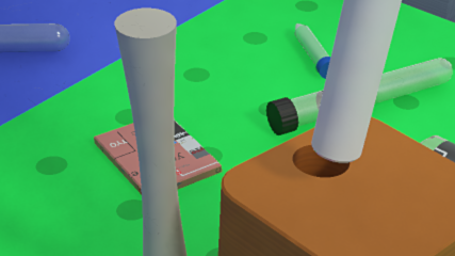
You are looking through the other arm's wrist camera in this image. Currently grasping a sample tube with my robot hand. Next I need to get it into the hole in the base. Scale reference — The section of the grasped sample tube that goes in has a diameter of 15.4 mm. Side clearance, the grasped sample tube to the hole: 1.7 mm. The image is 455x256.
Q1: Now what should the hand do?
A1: Swing the sample tube's back end 5 deg to the left and 5 deg toward the viewer, pivoting on its tip. Shift the sample tube 4.1 mm to the left and 14.6 mm away from the viewer. Then push it straight in.
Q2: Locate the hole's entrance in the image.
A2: (321, 160)
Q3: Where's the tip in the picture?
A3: (335, 150)
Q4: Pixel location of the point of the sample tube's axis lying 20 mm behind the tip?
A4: (350, 91)
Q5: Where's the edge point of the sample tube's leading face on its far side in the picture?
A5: (336, 139)
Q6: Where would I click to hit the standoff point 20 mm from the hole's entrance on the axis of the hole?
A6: (327, 107)
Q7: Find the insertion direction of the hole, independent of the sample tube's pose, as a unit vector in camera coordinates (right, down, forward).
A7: [-0.12, 0.79, 0.61]
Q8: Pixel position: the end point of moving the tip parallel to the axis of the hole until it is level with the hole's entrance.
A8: (330, 188)
